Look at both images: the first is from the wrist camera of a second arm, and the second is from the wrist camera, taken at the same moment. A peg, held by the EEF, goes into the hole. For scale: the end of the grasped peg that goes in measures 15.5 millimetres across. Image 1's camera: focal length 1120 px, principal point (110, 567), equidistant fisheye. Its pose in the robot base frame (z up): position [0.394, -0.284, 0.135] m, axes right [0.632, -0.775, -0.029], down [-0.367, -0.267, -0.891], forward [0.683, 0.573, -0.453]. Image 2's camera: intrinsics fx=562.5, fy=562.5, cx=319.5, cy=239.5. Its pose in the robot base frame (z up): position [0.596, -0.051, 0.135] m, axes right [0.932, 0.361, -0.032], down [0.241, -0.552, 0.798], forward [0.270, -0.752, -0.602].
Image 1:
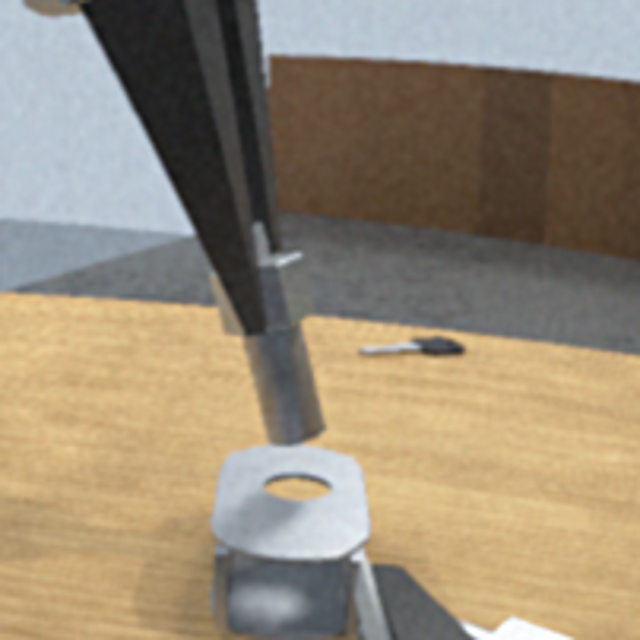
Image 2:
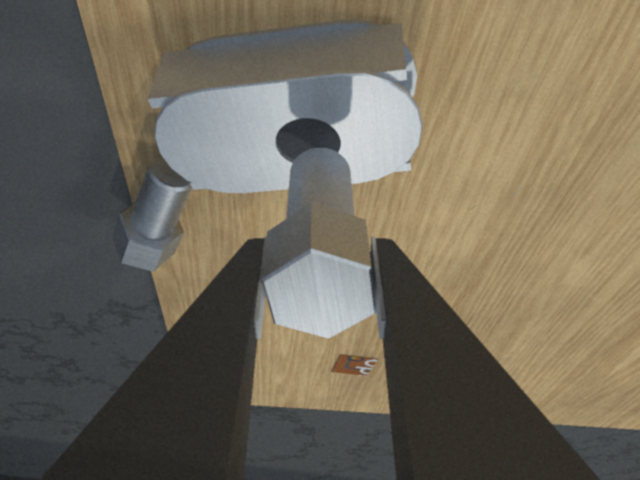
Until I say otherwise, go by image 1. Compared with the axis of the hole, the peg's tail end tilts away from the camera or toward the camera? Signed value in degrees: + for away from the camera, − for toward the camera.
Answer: 4
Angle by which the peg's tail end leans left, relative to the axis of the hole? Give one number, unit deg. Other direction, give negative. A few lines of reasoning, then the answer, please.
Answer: Tip at (297, 437)
30 mm back along its center line: (270, 325)
If it were straight, that would be at (301, 324)
The difference has a component of 30.9 px left
At about 4.0 px/mm, that's 30.9 / 4.0 = 7.7 mm
Its tail end leans asin(7.7 / 30) = 15° that way, so its tip points right
=> 15
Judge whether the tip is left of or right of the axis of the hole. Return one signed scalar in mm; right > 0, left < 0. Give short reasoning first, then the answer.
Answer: Tip at (297, 437), hole at (297, 486)
Gap along the axis ≈ 12.0 mm
Pushed straight in, it lands at (295, 480)
Its miss has a component of 2.2 px left
Scale that way ≈ 3.83 px/mm
Offset = 2.2 / 3.83 = 0.6 mm
=> -0.6
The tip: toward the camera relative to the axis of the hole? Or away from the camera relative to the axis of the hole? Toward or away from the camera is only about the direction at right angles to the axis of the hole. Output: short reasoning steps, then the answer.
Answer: Image 1: tip at (297, 437), hole at (297, 486)
Image 2: tip at (320, 173), hole at (308, 143)
Let g be the gap along the axis, d the offset away from image 1's camera, and s the offset to the right in image 1
s ≈ -0.6 mm
In image 1 it looks 12.5 mm out along the axis: 0.92 g + 0.39 d = 12.5
In image 2 it looks 3.6 mm across the axis (right is positive): 0.98 d + 0.21 s = 3.6
Solving: g = 12.0 mm, d = 3.8 mm
=> Away
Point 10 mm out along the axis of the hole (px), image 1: (299, 450)
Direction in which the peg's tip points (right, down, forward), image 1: [0.27, 0.90, 0.33]
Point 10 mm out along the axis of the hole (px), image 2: (306, 170)
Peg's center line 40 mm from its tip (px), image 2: (320, 276)
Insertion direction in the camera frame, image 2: [0.03, -0.80, 0.60]
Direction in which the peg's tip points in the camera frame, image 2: [0.00, -0.61, 0.79]
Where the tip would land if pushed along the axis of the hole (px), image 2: (321, 140)
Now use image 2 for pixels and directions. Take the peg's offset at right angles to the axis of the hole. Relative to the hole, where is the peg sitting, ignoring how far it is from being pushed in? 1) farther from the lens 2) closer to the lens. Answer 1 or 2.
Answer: 2
